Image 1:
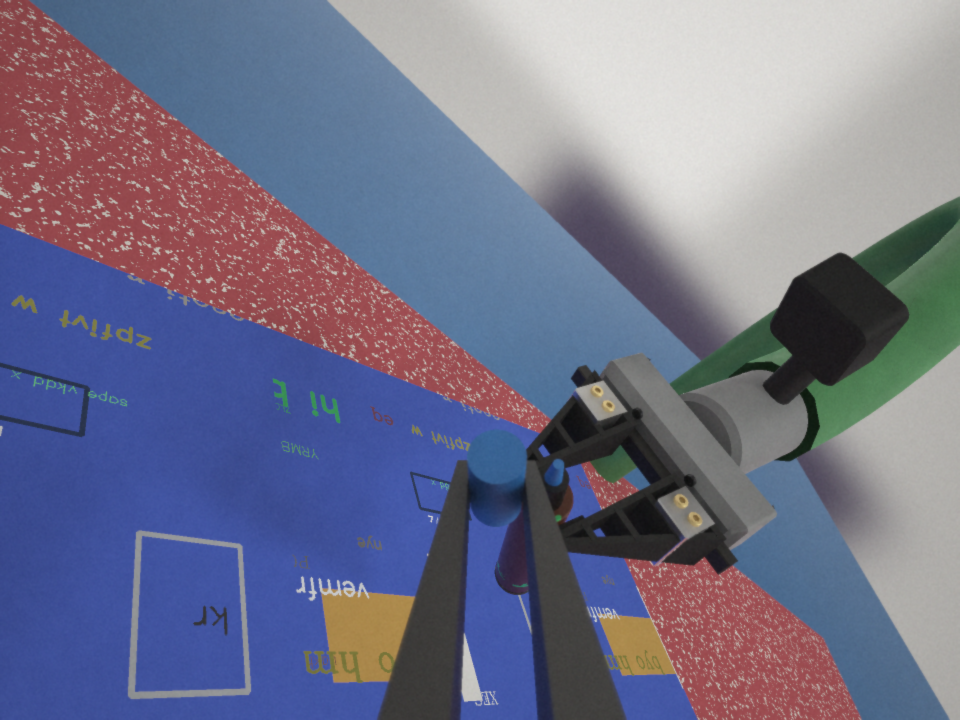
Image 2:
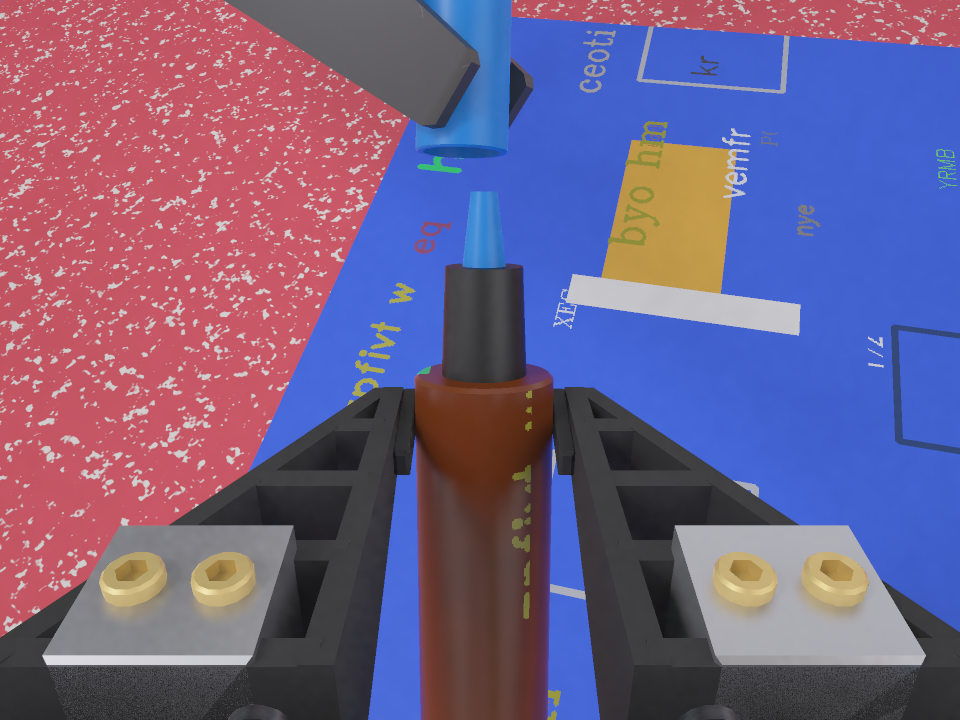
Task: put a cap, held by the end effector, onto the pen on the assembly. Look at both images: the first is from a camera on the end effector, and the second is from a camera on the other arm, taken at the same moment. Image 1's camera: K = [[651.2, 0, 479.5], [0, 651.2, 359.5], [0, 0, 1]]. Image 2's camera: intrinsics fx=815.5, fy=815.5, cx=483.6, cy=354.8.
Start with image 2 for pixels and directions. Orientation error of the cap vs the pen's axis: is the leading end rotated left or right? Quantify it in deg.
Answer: left, 1.4 degrees

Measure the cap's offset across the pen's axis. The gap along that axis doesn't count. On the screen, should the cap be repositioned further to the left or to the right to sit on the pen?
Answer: It should be repositioned further to the right.

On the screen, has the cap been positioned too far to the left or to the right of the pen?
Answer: It has been positioned too far to the left.

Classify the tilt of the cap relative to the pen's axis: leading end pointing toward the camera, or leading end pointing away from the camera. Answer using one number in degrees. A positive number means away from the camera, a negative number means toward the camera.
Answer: -5.0

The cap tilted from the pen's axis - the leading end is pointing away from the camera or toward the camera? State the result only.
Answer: toward

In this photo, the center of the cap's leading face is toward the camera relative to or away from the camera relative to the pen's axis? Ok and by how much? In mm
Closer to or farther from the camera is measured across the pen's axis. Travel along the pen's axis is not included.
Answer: away, 27 mm

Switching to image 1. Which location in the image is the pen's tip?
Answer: x=558, y=464

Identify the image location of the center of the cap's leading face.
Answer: x=496, y=502

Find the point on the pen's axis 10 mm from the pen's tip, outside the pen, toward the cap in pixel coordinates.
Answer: x=564, y=449

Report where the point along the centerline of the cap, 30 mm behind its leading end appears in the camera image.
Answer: x=496, y=459

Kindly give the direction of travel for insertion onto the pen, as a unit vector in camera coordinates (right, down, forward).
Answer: [-0.07, 0.57, 0.82]

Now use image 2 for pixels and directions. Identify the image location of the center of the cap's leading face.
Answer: x=461, y=152

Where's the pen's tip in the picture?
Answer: x=484, y=191

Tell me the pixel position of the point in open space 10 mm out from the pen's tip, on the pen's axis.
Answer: x=484, y=115

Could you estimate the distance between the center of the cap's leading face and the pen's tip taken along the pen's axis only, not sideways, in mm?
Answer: 6 mm

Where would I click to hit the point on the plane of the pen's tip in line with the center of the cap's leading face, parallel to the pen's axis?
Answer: x=461, y=191

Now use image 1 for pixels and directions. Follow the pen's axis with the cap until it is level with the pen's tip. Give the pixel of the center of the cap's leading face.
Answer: x=494, y=510
